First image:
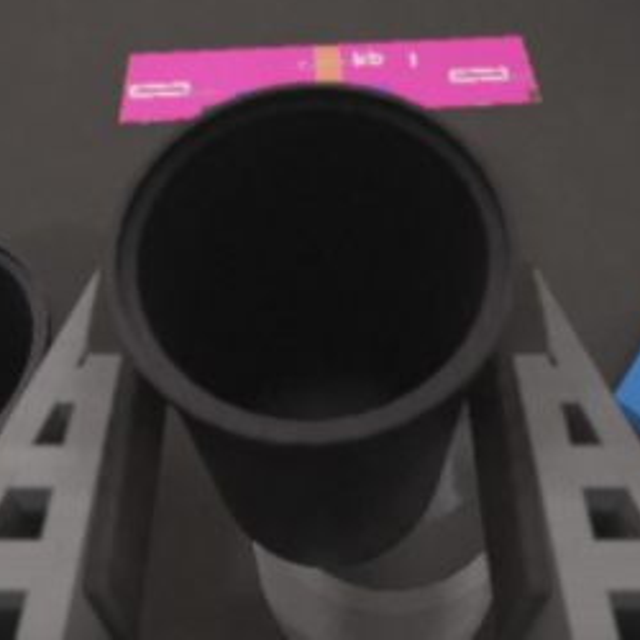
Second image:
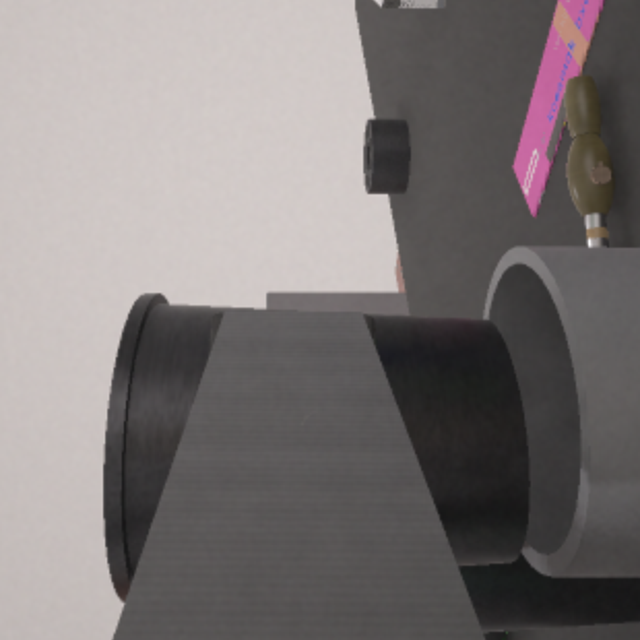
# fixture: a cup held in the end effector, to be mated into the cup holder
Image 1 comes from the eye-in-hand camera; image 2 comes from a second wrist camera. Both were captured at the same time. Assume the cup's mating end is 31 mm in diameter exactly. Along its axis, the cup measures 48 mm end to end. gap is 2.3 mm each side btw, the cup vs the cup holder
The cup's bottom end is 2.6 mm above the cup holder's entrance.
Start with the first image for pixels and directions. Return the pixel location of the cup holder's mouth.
[384, 439]
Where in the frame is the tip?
[327, 436]
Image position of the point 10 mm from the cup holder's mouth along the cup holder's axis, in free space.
[387, 407]
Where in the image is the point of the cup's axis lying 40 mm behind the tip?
[314, 275]
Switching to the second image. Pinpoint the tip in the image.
[492, 434]
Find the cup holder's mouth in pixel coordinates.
[523, 400]
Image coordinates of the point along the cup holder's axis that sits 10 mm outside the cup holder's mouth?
[446, 400]
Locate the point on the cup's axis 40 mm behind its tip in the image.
[201, 436]
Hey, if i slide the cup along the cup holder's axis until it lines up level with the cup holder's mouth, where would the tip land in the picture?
[511, 434]
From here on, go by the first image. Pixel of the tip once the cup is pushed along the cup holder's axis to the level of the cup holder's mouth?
[327, 444]
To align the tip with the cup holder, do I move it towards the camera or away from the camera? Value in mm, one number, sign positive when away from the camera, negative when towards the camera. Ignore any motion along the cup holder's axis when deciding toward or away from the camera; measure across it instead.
1
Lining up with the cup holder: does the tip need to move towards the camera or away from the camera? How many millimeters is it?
away, 1 mm
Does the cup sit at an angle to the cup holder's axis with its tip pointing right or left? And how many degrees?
right, 1°
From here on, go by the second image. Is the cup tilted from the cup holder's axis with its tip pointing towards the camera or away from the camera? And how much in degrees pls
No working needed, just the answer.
towards, 1°
